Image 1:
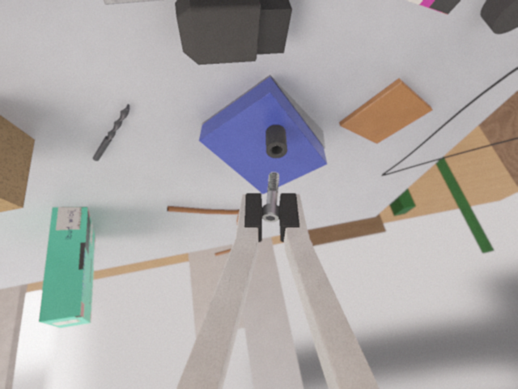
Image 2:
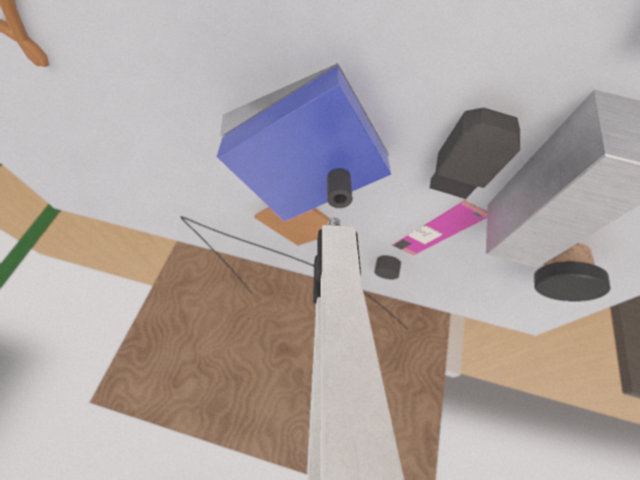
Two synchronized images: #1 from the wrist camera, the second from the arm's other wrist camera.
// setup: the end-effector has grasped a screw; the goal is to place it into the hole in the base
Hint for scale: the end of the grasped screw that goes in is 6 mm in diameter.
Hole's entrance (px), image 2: [339, 199]
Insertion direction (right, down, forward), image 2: [0.00, -0.78, 0.62]
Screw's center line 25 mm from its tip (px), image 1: [270, 213]
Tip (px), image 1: [274, 175]
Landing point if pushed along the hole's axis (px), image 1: [273, 154]
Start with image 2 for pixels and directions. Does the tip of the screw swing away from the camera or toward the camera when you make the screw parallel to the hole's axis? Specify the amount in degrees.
Can't tell exactly from this view: probably between 13° toward and 15° away. A closer look or another angle would help.
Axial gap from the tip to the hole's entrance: 16.4 mm
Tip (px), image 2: [334, 221]
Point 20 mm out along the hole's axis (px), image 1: [278, 175]
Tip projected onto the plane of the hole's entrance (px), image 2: [333, 196]
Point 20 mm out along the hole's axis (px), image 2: [341, 230]
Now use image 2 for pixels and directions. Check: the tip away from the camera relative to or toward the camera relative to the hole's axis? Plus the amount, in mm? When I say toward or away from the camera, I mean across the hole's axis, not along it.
Toward, 2.4 mm
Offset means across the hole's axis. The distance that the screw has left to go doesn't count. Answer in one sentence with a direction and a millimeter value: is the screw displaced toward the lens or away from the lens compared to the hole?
It is displaced 2.4 mm toward the lens.
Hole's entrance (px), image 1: [276, 150]
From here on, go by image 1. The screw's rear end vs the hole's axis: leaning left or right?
Left
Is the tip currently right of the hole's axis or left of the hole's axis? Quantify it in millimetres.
Left, 2.2 mm
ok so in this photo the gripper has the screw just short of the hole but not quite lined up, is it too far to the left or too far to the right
too far to the left
